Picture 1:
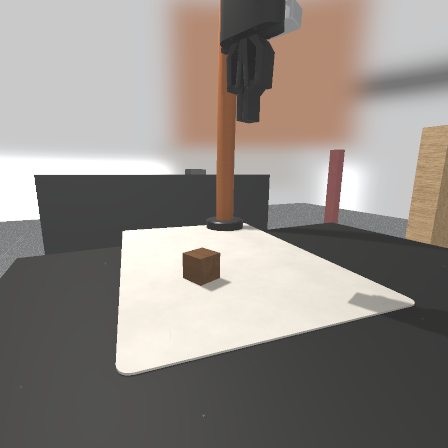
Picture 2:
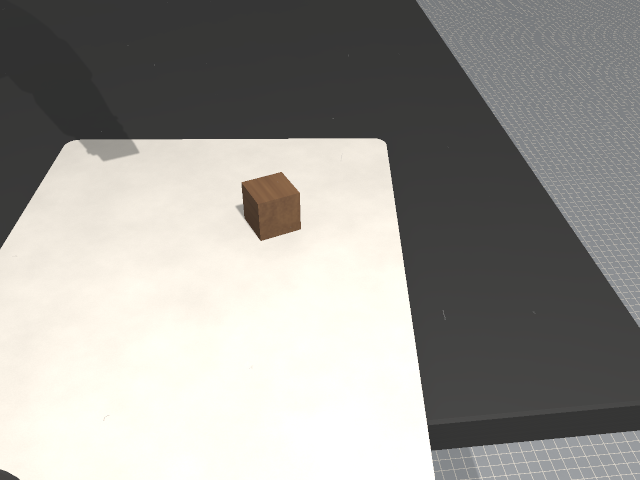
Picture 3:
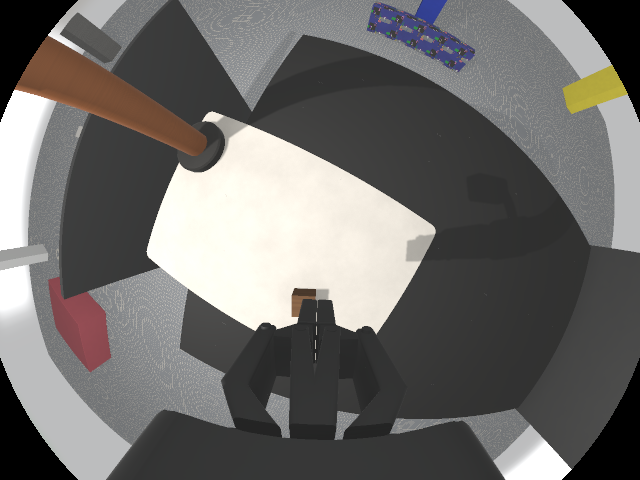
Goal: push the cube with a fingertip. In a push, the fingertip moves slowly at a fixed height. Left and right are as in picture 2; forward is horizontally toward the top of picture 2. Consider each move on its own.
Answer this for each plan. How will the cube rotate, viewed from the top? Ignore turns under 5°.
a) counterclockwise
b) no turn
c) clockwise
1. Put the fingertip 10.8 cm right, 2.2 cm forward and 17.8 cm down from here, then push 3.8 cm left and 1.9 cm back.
c
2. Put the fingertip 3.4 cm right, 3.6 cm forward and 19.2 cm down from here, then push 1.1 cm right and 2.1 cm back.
a
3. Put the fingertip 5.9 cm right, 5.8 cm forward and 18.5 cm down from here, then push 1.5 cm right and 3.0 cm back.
c
